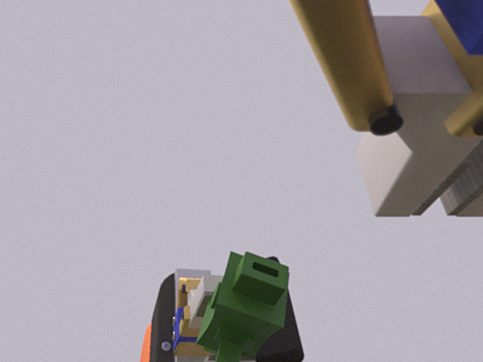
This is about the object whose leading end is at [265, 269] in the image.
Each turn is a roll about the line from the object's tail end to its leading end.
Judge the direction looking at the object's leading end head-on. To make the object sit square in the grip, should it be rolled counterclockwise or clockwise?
Counterclockwise
